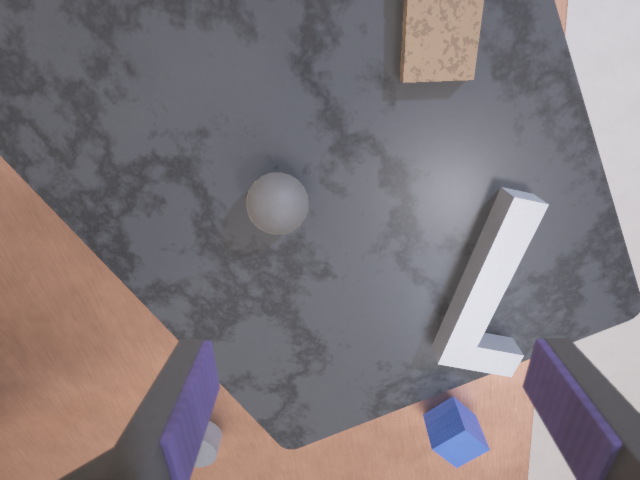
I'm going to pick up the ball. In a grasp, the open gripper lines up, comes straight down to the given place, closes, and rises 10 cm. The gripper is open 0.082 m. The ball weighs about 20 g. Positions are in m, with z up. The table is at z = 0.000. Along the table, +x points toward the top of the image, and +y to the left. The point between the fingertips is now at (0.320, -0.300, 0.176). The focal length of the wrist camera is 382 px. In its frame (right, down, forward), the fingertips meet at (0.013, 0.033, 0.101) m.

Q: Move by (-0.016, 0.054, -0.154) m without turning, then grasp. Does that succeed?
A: Yes.

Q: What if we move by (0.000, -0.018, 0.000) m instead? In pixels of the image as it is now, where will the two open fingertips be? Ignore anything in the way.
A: (283, 364) and (597, 364)
